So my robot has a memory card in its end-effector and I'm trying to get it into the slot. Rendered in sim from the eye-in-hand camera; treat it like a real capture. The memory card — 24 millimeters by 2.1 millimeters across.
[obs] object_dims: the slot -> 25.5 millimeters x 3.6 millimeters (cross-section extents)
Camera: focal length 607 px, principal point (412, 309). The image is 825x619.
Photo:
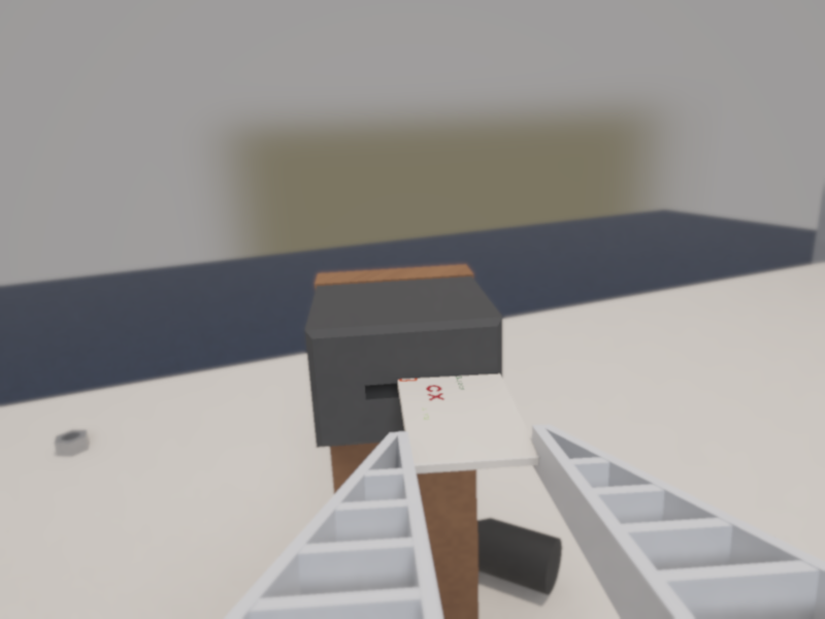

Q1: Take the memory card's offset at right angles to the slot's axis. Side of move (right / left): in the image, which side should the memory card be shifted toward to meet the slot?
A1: Left
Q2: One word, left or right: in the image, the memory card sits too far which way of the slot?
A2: right
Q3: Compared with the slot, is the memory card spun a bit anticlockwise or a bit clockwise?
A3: clockwise
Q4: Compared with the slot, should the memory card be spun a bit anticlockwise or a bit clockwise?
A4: anticlockwise
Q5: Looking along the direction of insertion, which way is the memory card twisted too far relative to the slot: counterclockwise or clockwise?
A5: clockwise
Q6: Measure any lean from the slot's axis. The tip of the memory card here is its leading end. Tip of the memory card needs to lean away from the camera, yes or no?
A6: Yes
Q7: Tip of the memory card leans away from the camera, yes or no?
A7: No
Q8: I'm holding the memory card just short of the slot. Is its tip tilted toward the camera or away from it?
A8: Toward the camera.
